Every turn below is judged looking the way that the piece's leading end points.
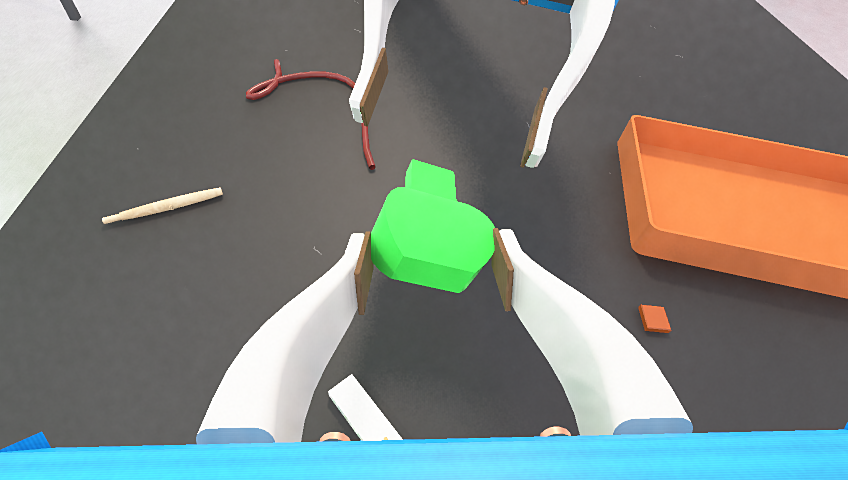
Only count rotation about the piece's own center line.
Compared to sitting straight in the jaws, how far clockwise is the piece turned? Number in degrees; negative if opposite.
+22
